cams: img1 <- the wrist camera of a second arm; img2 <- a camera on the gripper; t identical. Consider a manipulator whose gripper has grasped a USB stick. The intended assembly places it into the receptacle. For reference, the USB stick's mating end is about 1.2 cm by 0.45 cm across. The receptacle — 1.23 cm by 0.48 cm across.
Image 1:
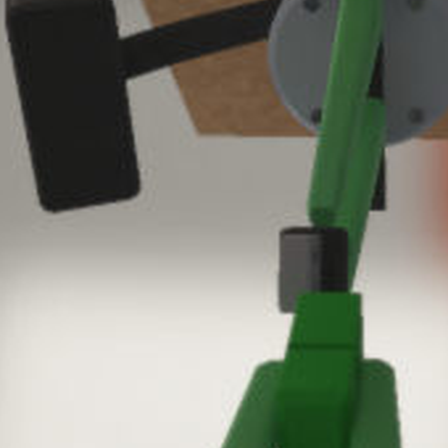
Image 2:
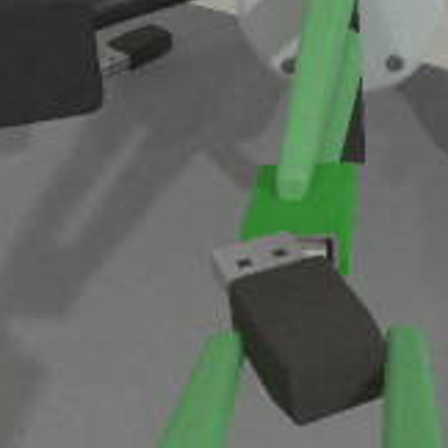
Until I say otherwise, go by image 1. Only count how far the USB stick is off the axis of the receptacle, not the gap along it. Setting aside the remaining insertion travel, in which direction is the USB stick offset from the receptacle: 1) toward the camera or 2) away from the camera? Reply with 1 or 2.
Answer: 1
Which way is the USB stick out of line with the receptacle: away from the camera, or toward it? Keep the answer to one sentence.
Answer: It is out of line toward the camera.
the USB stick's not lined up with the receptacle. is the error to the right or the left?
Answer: to the left
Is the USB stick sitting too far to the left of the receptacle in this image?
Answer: Yes
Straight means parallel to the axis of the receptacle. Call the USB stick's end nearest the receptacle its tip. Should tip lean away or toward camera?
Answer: away
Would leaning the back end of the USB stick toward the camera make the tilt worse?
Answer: No
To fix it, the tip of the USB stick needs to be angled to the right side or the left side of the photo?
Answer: It needs to be angled to the right side.
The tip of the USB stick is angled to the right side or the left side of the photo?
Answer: It is angled to the left side.
